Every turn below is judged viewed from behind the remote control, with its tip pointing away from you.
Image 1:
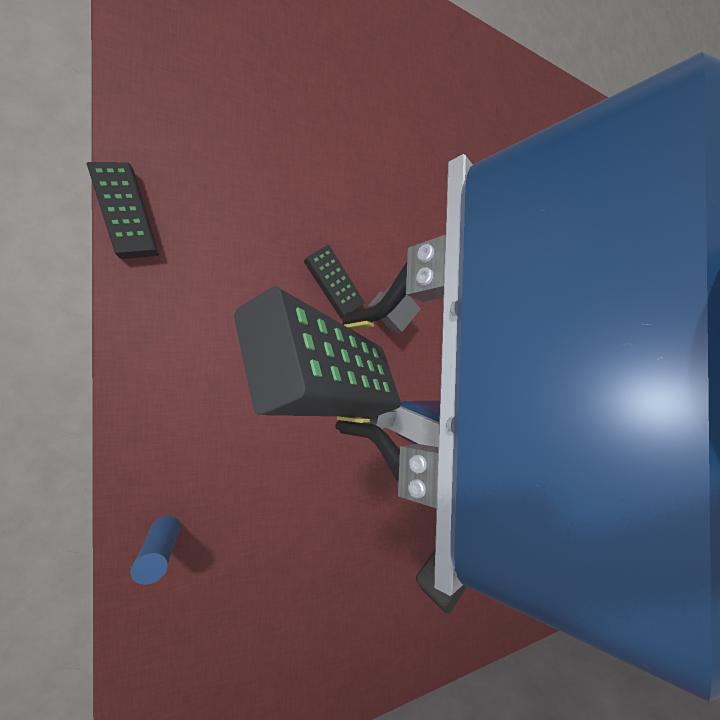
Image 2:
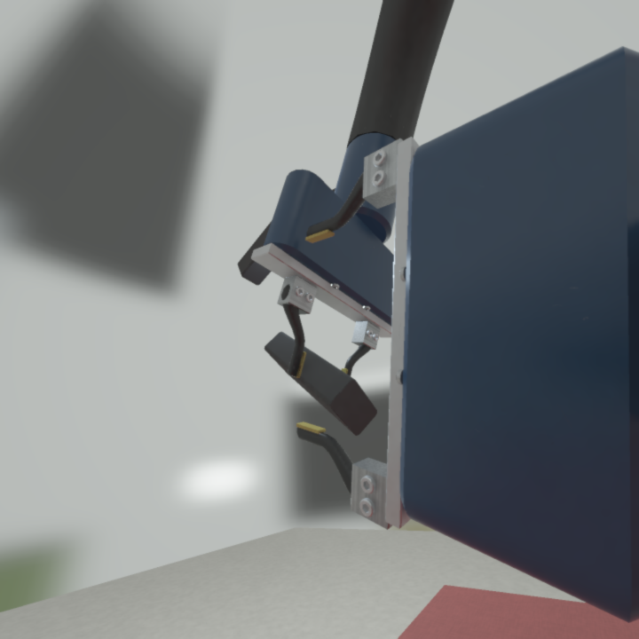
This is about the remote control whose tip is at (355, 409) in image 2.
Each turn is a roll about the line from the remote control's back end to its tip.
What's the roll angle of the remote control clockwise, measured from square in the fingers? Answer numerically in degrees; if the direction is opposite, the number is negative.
-23
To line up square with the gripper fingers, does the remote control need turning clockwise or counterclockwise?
Clockwise
